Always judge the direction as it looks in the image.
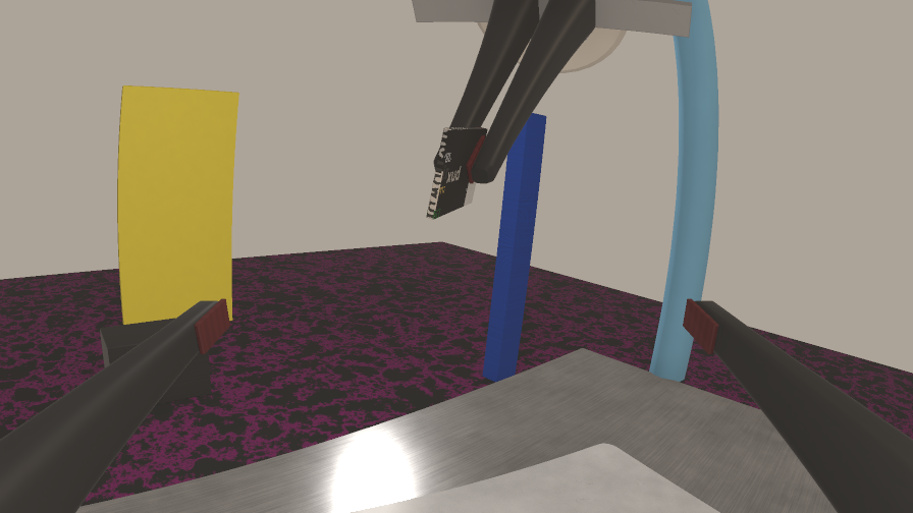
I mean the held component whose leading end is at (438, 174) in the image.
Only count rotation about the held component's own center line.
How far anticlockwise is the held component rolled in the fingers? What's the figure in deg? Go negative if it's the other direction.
-8

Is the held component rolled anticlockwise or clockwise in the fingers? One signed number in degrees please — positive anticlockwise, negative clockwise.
-8

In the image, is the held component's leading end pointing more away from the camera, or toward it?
toward
